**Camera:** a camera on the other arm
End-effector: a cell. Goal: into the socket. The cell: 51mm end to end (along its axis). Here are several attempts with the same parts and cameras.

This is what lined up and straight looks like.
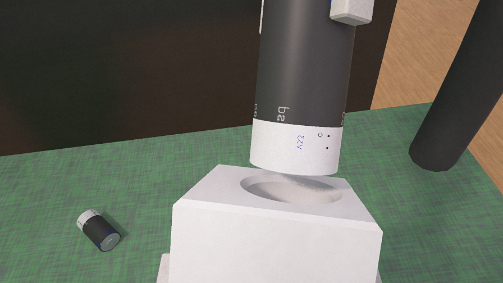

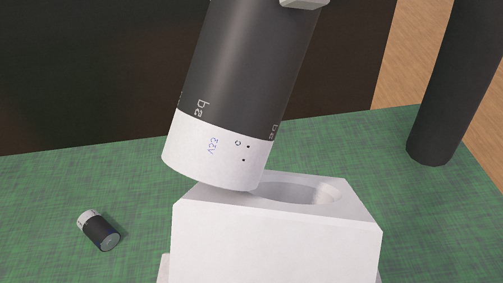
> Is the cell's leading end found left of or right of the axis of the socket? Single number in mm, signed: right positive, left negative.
-22.8
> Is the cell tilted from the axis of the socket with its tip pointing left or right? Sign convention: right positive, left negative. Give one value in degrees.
-14
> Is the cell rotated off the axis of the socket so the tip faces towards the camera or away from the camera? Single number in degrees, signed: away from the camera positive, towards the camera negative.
-1
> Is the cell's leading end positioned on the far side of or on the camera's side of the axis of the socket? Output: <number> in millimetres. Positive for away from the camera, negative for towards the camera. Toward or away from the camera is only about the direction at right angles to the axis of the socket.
-12.5
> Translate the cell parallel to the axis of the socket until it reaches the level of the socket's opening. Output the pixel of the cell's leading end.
(208, 192)
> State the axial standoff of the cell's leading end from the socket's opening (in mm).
5.7 mm

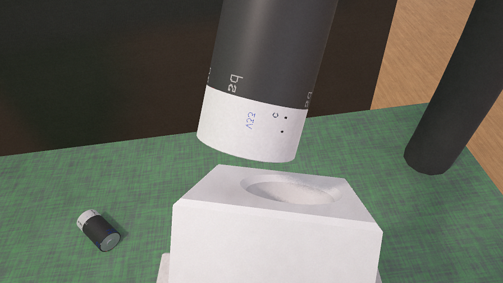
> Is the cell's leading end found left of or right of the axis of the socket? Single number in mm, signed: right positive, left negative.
-13.5
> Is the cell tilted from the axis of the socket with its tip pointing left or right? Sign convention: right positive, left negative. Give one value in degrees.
-9
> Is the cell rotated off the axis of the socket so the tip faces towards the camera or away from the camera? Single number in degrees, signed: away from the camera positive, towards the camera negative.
5
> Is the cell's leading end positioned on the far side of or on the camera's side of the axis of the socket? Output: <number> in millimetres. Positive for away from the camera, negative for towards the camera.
-12.5
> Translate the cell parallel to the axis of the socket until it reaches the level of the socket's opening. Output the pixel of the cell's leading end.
(241, 194)
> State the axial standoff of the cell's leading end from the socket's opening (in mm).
13.3 mm

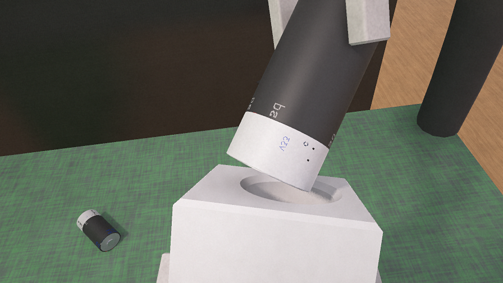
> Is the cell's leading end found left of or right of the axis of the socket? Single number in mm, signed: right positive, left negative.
-7.1
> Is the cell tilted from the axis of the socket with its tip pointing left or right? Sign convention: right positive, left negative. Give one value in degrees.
-19
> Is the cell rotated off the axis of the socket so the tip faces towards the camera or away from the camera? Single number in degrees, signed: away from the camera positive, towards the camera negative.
-12
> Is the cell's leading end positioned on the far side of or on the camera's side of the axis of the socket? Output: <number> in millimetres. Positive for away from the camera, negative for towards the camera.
-5.2
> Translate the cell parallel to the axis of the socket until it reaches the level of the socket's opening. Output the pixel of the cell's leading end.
(265, 189)
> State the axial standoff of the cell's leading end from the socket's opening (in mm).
4.8 mm

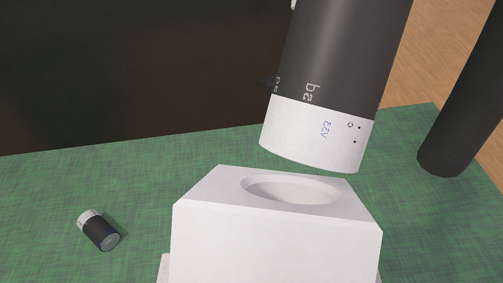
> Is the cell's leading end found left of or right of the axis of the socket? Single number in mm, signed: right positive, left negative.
3.6
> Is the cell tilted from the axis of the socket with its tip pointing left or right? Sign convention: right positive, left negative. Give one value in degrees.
-10
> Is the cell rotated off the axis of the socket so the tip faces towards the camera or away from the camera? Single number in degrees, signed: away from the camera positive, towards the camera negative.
0
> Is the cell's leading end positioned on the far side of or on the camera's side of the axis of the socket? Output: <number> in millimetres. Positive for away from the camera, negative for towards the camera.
-12.1
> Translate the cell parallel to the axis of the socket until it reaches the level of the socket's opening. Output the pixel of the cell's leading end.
(301, 201)
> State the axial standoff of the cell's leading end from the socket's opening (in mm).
12.0 mm

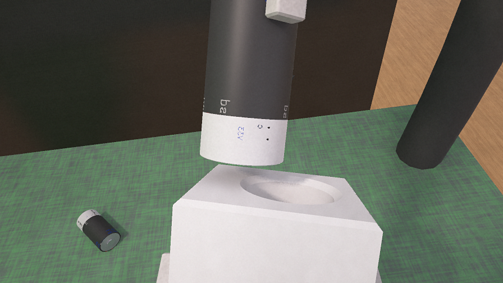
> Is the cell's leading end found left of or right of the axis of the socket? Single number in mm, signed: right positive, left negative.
-15.7
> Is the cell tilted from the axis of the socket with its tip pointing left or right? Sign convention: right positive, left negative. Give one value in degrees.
0
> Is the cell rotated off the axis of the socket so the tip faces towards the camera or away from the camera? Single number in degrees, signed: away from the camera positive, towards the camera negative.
-1
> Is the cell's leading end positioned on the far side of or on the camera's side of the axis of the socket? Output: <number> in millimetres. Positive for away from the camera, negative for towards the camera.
3.5
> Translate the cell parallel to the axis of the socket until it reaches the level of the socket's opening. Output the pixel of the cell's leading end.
(239, 179)
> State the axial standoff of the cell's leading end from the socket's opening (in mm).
6.9 mm

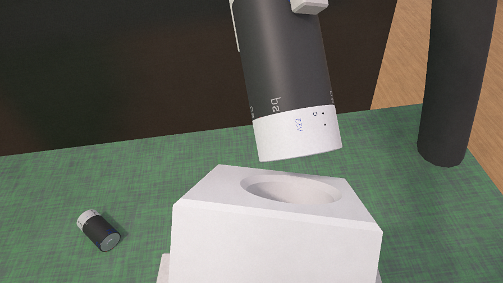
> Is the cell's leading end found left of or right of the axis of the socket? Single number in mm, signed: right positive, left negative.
2.0
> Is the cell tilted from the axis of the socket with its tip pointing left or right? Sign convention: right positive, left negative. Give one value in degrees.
16
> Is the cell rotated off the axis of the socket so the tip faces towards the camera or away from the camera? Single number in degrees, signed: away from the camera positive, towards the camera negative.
-6
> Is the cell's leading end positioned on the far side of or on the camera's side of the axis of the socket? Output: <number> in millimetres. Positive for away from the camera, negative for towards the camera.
5.7
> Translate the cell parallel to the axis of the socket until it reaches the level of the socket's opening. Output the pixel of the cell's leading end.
(297, 183)
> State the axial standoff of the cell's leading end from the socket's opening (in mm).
9.2 mm
